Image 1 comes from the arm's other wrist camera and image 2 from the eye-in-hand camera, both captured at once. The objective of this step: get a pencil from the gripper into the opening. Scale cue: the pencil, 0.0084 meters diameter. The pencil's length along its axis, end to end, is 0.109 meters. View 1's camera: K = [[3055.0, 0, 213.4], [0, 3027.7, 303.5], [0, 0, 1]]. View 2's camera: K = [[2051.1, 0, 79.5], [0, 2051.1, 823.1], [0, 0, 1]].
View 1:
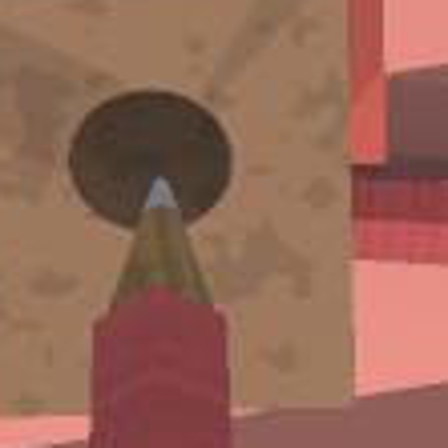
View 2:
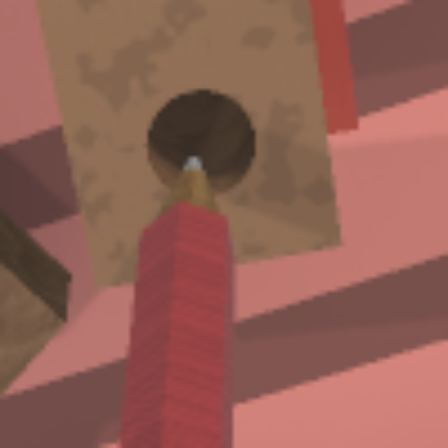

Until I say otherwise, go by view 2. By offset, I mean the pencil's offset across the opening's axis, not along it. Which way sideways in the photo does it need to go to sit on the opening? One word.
right

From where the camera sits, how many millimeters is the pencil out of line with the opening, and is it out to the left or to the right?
1 mm, to the left

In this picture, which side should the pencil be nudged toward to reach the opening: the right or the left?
It should be nudged toward the right.
